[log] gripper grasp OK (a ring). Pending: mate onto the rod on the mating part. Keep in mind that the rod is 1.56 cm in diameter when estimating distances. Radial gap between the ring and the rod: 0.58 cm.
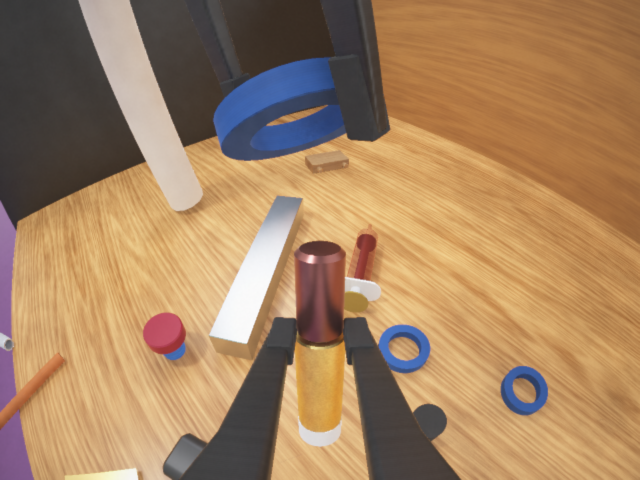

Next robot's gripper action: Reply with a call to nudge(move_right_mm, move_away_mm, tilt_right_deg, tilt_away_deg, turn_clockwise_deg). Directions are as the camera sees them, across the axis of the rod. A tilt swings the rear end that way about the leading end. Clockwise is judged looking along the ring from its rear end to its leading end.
nudge(4.8, 4.2, 17, -20, 0)

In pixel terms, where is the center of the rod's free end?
(320, 247)

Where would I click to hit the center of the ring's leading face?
(301, 129)

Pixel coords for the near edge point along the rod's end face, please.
(320, 256)

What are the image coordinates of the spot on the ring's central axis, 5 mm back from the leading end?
(295, 112)

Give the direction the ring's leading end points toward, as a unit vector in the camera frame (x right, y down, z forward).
[0.31, 0.95, 0.01]

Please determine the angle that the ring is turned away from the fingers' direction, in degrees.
34

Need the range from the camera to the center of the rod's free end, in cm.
9.8 cm

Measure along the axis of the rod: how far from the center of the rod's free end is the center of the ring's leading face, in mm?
34.2 mm

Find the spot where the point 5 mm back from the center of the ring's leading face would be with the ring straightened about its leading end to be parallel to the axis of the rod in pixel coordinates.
(301, 110)

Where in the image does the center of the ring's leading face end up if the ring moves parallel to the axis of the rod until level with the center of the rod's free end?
(303, 253)
